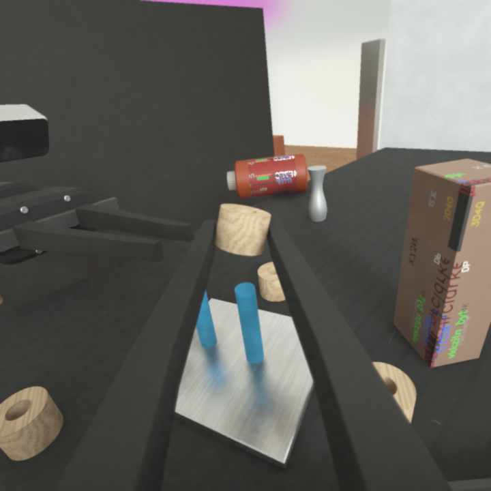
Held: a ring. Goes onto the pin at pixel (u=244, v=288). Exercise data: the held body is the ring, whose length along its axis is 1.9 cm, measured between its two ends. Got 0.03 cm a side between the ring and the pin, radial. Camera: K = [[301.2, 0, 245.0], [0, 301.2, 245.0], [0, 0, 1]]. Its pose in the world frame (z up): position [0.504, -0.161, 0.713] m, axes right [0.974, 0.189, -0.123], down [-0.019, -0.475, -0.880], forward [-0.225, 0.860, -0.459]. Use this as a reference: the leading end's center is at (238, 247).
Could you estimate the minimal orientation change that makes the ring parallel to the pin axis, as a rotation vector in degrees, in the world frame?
[14, -16, 0]
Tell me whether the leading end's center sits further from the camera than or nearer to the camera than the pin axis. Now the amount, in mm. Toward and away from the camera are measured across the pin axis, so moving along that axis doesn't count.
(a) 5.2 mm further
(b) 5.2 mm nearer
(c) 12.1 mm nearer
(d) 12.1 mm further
d
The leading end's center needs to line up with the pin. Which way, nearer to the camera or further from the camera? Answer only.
Nearer
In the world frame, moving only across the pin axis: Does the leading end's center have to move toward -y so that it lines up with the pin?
Yes
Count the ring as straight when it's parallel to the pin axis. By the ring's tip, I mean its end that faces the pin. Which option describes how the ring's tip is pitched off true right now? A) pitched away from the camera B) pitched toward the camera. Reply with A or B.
B
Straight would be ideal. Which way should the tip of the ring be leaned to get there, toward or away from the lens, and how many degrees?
Away from the lens, 9°
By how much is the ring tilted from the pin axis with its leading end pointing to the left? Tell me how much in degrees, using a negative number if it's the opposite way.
19
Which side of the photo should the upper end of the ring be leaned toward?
The left.
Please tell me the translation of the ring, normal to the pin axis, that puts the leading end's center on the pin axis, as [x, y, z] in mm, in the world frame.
[3.2, -11.7, 0.0]
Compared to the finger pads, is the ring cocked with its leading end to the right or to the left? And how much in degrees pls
13° left
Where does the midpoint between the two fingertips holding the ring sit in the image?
(241, 228)
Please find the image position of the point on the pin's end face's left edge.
(234, 290)
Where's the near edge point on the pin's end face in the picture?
(245, 294)
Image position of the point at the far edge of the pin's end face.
(243, 282)
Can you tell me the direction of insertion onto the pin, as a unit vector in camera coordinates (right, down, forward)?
[0.12, 0.88, 0.46]
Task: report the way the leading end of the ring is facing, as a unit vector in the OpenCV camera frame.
[-0.19, 0.94, 0.28]
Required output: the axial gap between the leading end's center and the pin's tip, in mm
16.4
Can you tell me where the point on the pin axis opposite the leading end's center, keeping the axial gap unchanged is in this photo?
(240, 259)
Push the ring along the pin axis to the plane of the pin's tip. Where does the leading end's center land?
(242, 274)
